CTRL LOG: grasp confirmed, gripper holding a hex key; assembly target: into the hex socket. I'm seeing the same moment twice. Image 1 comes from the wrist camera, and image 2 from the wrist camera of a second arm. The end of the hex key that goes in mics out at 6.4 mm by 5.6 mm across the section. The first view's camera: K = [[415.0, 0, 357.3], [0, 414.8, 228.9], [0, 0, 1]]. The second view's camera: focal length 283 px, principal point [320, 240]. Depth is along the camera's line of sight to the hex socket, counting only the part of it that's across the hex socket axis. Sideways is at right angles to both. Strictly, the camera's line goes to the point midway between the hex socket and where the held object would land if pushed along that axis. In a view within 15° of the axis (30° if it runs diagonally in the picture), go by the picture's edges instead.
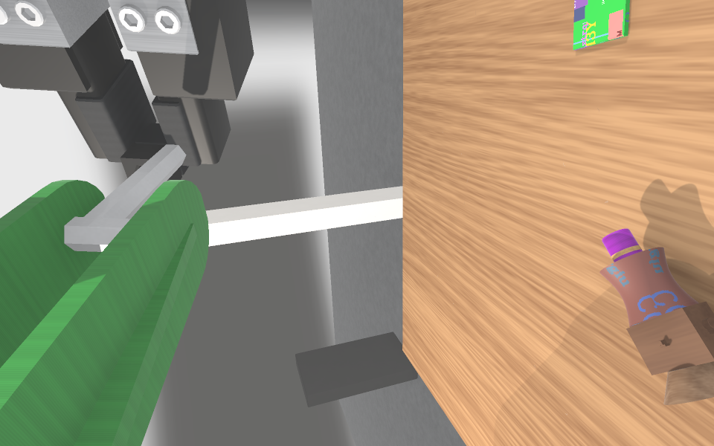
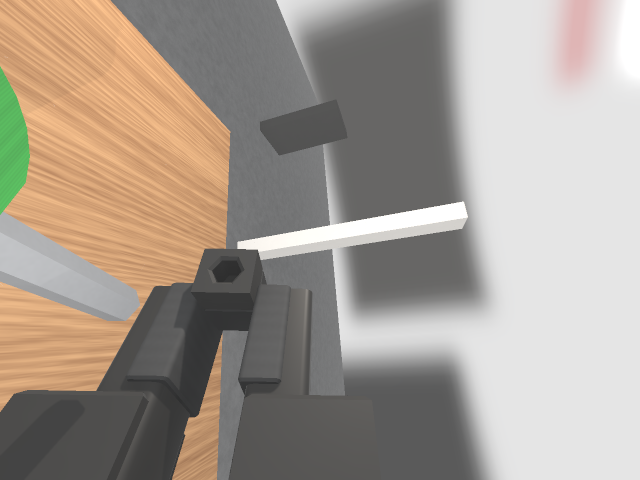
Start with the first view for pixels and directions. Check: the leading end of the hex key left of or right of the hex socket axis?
right
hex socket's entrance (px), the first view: [147, 175]
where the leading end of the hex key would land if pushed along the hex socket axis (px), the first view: [184, 141]
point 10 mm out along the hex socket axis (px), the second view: [214, 242]
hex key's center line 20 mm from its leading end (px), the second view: [22, 257]
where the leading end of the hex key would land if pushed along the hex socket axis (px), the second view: [142, 321]
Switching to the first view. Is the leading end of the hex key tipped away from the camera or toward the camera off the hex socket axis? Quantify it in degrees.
away, 7.0°
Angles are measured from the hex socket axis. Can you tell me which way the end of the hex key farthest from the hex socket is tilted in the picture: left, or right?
Left
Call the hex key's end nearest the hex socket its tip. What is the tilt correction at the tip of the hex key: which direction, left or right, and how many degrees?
Left, 5.2°
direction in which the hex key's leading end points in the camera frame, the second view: [-0.01, 0.49, 0.87]
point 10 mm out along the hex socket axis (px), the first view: [132, 194]
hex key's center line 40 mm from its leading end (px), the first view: [94, 231]
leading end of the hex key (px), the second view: [123, 305]
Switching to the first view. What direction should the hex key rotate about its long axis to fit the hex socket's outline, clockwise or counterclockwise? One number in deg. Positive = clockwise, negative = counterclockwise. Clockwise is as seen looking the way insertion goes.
0.5
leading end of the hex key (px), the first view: [174, 153]
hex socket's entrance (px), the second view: [226, 269]
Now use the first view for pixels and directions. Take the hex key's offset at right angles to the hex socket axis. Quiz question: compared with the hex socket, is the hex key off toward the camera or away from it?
Toward it
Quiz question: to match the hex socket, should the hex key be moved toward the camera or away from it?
Away from it
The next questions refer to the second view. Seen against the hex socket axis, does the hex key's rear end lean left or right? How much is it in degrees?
left, 6.6°
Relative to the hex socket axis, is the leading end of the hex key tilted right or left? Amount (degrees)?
right, 6.6°
